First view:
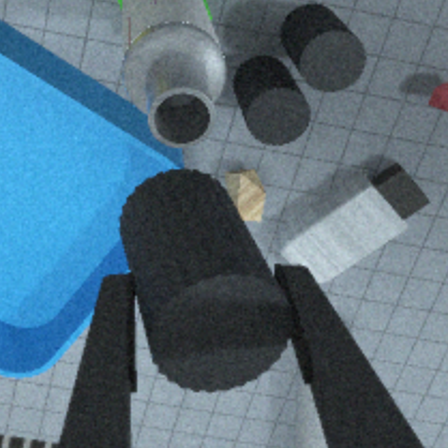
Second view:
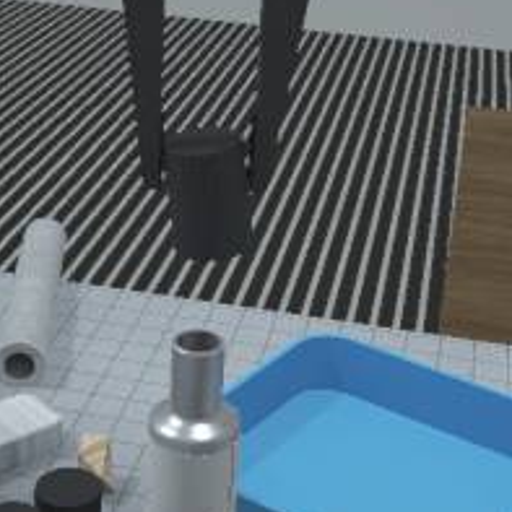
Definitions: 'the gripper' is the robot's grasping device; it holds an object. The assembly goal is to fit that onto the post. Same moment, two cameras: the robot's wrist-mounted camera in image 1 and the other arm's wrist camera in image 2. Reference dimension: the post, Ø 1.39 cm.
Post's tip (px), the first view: x=182, y=119
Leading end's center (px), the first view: x=176, y=219
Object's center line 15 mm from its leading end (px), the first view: x=197, y=273
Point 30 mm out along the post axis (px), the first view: x=196, y=200
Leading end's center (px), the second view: x=214, y=244
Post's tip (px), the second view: x=198, y=341
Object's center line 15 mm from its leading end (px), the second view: x=208, y=190
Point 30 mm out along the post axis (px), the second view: x=204, y=235
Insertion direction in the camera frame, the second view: [-0.05, 0.94, 0.35]
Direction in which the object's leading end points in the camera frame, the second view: [0.10, 0.93, 0.36]
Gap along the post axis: 24.2 mm
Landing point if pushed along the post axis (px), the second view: x=209, y=328
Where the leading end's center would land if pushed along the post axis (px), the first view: x=168, y=152
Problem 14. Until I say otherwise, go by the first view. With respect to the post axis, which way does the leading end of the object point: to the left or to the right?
Left
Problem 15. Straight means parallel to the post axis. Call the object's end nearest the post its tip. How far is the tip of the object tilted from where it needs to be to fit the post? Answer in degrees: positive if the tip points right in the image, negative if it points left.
-9°
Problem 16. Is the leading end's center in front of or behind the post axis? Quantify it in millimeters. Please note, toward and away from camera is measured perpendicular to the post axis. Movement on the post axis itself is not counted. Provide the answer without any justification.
Behind, 7.1 mm
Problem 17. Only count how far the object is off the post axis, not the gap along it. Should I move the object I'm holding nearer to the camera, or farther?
I should move it nearer.
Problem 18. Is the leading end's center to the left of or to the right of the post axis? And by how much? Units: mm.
Left, 3.8 mm
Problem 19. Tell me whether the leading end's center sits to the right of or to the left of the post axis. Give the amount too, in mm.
Left, 3.8 mm
